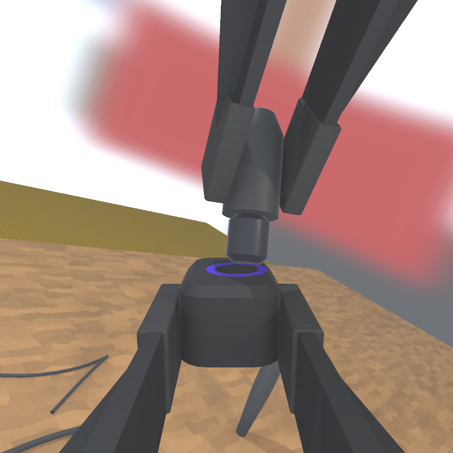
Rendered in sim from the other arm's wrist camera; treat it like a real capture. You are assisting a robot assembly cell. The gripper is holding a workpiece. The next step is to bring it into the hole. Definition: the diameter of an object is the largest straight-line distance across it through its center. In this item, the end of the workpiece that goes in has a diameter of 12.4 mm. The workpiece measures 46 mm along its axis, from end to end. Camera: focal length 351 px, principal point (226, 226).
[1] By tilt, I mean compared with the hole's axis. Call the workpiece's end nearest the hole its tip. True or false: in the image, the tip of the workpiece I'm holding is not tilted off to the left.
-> False
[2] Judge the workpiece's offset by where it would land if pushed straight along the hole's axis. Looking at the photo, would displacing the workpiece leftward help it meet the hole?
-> Yes
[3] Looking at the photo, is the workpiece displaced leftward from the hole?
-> No
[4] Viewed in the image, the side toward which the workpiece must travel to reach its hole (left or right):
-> Left
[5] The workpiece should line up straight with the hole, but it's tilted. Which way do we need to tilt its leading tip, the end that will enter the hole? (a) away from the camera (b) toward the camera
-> a
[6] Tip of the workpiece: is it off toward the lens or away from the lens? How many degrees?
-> Toward the lens, 17°
